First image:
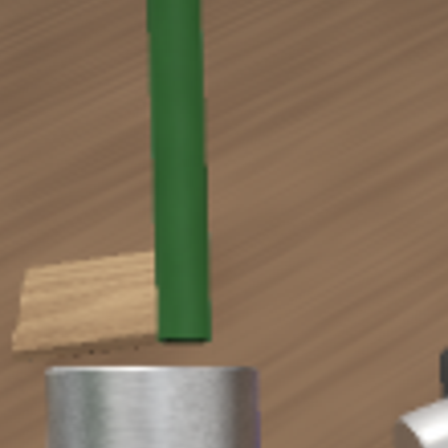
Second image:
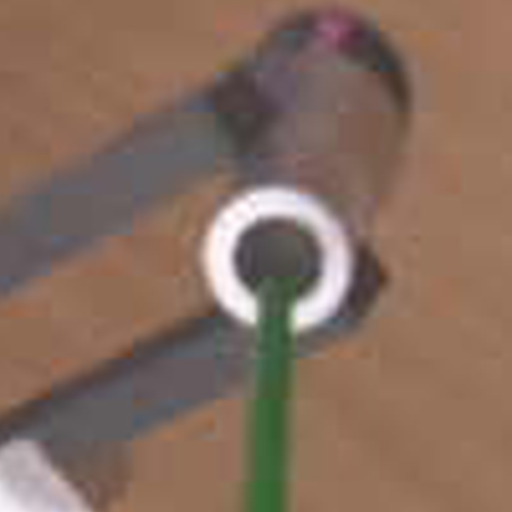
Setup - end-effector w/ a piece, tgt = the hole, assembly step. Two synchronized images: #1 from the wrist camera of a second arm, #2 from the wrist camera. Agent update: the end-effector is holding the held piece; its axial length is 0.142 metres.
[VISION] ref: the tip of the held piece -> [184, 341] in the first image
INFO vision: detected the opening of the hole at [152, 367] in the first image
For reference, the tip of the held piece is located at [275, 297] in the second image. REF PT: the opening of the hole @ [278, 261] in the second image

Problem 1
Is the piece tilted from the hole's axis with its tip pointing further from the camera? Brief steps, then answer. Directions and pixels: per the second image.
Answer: If it were straight, the piece would be seen about 20° from end-on
It's seen about 15° from end-on
Its back end leans 20 - 15 = 5° nearer to the camera, so its tip points further from the camera
So: Yes

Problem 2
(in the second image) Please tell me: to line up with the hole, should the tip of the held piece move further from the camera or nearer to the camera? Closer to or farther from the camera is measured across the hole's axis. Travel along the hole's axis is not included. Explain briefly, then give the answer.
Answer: The second image: tip at [275, 297], hole at [278, 261]
The first image: tip at [184, 341], hole at [152, 367]
Let g be the gap along the axis, d the offset away from the second image's camera, and s the offset to the right in the second image
s ≈ 0.9 mm
In the second image it looks 4.6 mm out along the axis: 0.33 g + 0.94 d = 4.6
In the first image it looks 2.3 mm out along the axis: 1.0 g + 0.01 d - 0.01 s = 2.3
Solving: g = 2.3 mm, d = 4.1 mm
So: Nearer

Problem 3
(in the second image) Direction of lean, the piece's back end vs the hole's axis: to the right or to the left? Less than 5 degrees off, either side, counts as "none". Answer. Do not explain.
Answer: none
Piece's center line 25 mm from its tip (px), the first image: [175, 56]
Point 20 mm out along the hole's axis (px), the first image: [145, 139]
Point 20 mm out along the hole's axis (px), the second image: [263, 313]
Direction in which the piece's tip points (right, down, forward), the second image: [-0.06, -0.46, 0.88]
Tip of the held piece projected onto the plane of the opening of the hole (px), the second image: [277, 292]
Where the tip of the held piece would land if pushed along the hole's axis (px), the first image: [185, 366]

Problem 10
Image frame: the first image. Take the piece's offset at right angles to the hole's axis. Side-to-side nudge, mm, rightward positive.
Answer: -3.0 mm

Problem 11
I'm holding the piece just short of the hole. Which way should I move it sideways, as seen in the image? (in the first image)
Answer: Left.
